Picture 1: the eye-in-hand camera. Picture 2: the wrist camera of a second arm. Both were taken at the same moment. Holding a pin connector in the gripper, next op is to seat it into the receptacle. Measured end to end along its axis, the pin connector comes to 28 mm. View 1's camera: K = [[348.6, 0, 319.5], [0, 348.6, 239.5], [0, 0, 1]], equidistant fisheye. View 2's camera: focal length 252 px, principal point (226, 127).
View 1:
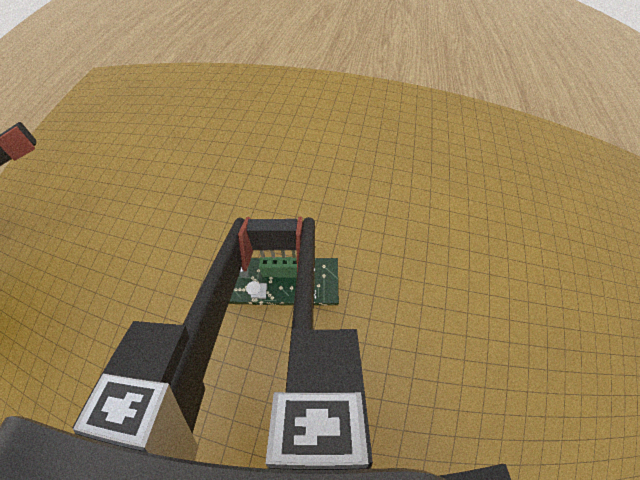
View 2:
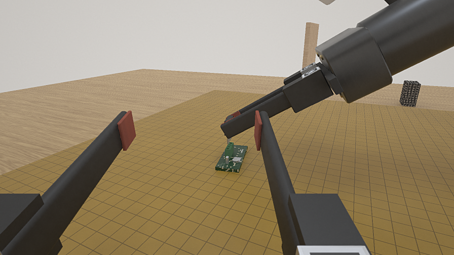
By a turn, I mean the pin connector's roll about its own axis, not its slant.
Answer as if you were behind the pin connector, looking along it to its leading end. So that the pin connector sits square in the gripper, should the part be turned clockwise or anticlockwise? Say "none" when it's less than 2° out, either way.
none
